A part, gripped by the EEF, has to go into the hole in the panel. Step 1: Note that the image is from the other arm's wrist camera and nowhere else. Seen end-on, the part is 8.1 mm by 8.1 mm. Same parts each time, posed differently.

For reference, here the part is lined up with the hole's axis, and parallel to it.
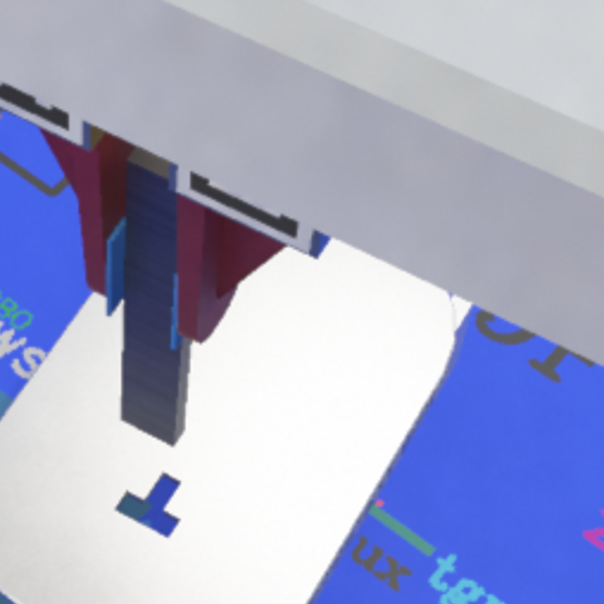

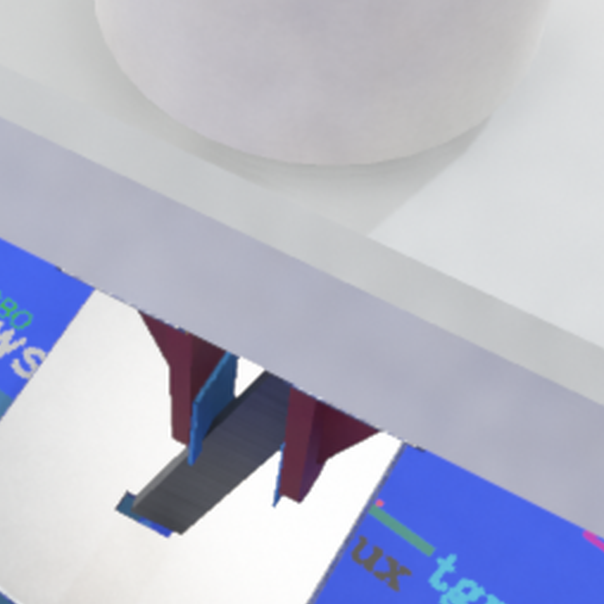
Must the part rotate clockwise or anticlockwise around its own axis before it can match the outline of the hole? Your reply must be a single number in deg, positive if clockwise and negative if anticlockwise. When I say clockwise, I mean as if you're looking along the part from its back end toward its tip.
11
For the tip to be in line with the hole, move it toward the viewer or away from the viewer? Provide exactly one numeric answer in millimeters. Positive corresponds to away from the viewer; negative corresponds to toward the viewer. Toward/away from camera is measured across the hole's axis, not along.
0.6
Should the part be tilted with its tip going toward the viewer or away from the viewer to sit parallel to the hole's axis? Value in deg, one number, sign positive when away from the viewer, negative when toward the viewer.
-9
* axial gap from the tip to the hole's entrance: 1.7 mm

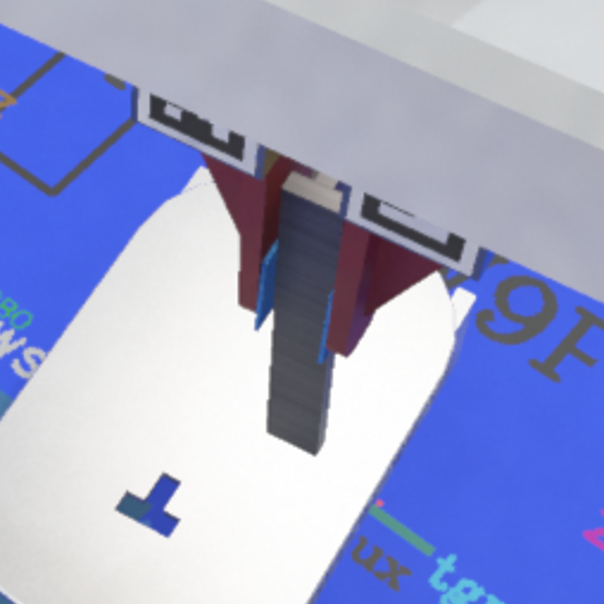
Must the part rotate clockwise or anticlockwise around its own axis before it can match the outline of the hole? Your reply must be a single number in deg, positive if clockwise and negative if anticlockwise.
0
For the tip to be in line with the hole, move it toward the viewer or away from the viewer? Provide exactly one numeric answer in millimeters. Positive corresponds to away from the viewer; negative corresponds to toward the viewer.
-10.4
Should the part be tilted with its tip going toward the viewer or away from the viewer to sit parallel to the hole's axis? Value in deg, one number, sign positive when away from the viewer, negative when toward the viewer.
1
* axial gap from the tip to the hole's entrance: 8.6 mm

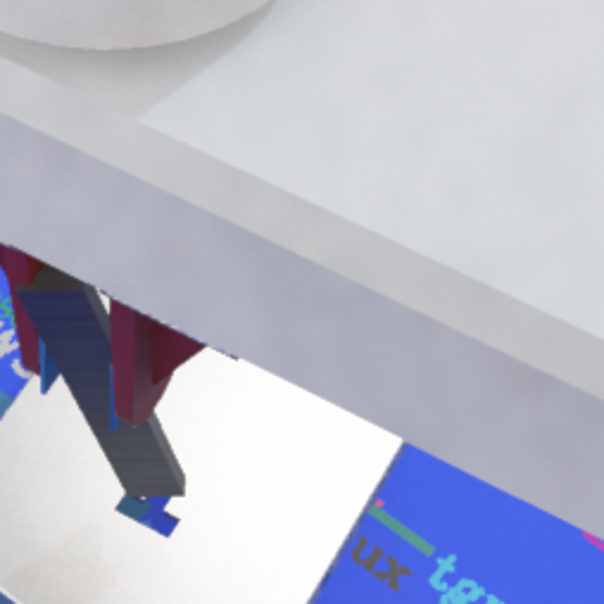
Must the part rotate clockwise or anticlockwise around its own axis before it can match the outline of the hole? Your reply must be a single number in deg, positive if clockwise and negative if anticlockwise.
24
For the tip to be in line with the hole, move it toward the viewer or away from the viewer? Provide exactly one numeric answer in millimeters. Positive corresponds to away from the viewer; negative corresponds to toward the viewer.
0.0
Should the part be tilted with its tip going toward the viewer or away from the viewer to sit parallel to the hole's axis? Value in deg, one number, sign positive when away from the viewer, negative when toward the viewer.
-3
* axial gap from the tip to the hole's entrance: 9.0 mm

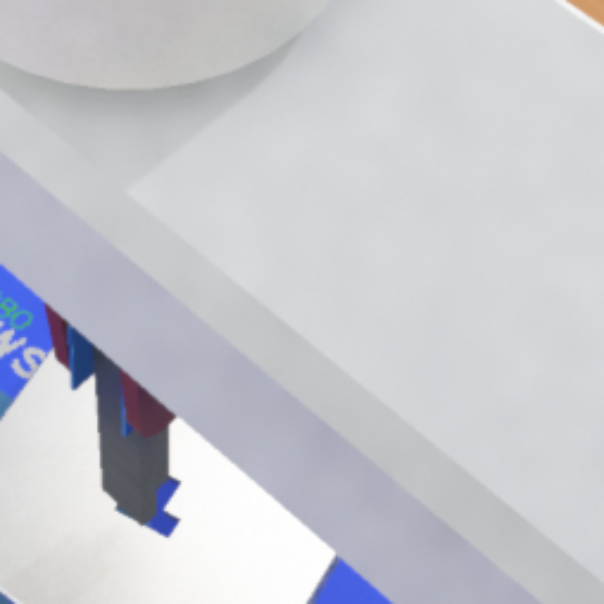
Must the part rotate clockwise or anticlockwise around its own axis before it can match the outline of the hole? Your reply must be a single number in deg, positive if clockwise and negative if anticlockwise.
-17
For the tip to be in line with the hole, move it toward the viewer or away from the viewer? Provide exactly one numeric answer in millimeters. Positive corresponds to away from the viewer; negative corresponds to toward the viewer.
1.8
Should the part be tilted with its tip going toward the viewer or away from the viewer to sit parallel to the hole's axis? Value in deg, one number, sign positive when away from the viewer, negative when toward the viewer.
1
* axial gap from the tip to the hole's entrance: 6.1 mm

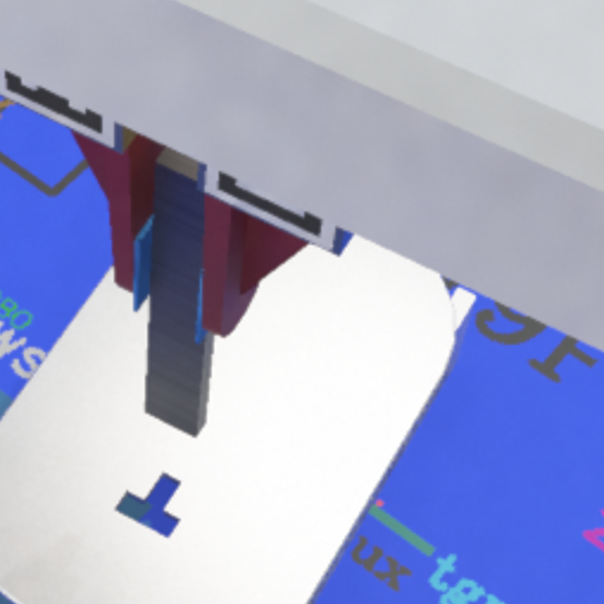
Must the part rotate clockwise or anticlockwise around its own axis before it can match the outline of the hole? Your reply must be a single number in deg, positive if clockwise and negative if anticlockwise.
0
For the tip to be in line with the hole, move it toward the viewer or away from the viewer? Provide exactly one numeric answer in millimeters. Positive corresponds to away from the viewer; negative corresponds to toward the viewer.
-5.8
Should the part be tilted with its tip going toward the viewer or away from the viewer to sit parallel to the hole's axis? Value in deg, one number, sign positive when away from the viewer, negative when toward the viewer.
0
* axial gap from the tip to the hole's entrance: 17.4 mm
